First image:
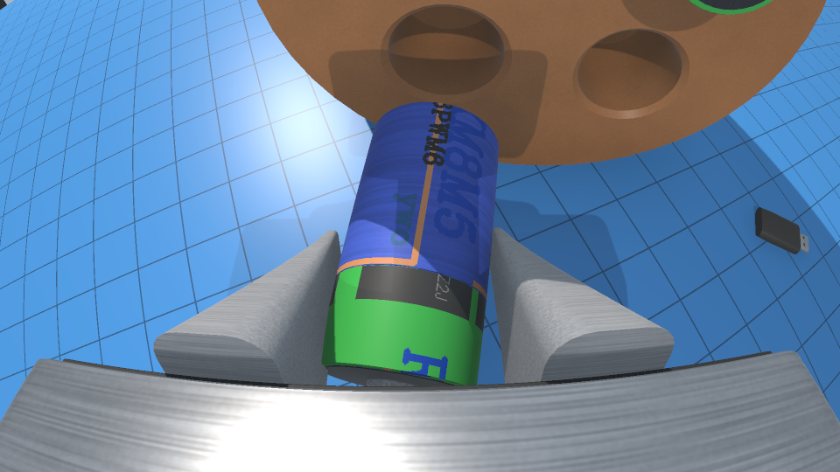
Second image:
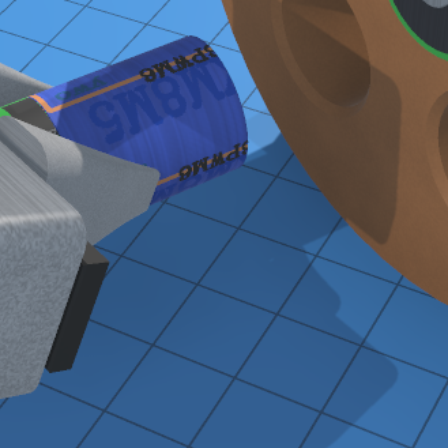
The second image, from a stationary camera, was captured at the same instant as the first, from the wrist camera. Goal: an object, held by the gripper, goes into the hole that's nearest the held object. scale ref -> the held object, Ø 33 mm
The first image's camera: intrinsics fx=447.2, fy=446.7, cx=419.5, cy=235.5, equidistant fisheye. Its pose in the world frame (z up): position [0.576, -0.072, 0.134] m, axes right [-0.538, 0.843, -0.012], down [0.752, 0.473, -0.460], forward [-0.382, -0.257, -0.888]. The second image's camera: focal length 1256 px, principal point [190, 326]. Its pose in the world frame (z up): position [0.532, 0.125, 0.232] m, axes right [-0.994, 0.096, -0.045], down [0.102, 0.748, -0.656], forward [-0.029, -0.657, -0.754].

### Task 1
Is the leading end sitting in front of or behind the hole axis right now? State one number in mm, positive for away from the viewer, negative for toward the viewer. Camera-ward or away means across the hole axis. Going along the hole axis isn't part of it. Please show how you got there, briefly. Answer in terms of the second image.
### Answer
The second image: leading end at [213, 102], hole at [318, 42]
The first image: leading end at [435, 145], hole at [445, 58]
Let g be the gap along the axis, d the offset away from the second image's camera, and s the offset downward in the second image
s ≈ 2.3 mm
In the second image it looks 28.0 mm out along the axis: 0.86 g + 0.51 d = 28.0
In the first image it looks -1.5 mm across the axis (right is positive): -0.72 d + 0.7 s = -1.5
Solving: g = 30.0 mm, d = 4.3 mm
So: +4.3
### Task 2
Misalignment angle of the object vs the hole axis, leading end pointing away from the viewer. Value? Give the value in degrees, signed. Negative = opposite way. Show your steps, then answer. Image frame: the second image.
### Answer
If it were straight, the object would be seen about 65° from end-on
It's seen about 68° from end-on
Its rear end leans 68 - 65 = 3° away from the viewer, so its leading end points toward the viewer
So: -3
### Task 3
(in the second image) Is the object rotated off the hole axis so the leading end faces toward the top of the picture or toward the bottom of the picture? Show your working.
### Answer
Leading end at [213, 102]
20 mm back along its center line: [138, 132]
If it were straight, that would be at [141, 136]
The difference has a component of 4.7 px toward the top of the picture
At about 4.38 px/mm, that's 4.7 / 4.38 = 1.1 mm
Its rear end leans asin(1.1 / 20) = 3° that way, so its leading end points toward the bottom of the picture
So: down
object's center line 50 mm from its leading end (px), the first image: [403, 333]
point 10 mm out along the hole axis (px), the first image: [444, 80]
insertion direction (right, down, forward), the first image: [0.07, -0.89, 0.46]
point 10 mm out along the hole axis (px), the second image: [285, 58]
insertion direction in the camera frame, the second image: [0.83, -0.45, 0.34]
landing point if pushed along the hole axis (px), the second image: [314, 55]
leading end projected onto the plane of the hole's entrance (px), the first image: [440, 69]
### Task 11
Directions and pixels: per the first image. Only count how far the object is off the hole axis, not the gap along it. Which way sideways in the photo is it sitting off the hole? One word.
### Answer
left
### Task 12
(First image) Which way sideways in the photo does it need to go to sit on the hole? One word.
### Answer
right
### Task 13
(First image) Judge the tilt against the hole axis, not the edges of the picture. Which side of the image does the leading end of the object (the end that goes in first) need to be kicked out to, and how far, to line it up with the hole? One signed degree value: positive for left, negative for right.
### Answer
5°
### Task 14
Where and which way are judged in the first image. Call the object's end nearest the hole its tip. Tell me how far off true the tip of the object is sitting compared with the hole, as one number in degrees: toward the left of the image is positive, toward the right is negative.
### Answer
-5°
